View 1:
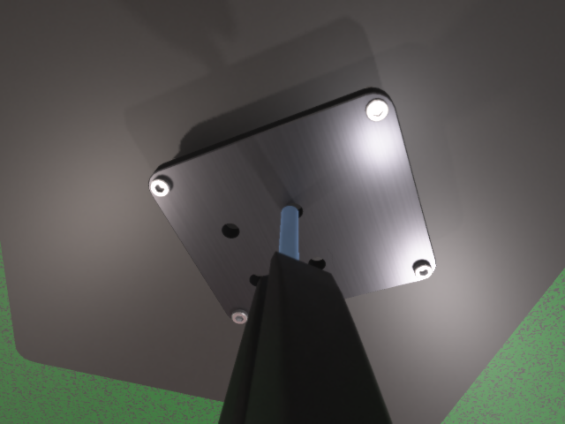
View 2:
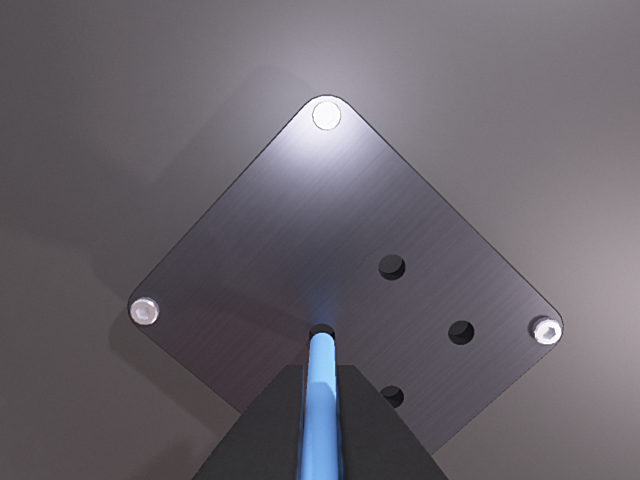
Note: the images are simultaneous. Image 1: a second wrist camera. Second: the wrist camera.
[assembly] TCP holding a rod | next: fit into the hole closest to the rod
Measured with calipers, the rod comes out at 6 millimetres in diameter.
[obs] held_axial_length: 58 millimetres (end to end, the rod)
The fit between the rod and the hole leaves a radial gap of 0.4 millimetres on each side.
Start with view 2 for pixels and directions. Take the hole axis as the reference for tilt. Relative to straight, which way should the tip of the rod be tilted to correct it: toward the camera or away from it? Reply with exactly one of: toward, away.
toward
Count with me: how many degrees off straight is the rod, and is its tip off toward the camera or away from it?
2 degrees, away from the camera.
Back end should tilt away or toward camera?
away
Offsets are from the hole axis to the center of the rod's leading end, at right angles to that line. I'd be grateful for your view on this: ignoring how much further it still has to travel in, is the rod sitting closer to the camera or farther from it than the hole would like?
farther
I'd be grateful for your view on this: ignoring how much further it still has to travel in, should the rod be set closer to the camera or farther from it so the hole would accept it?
closer
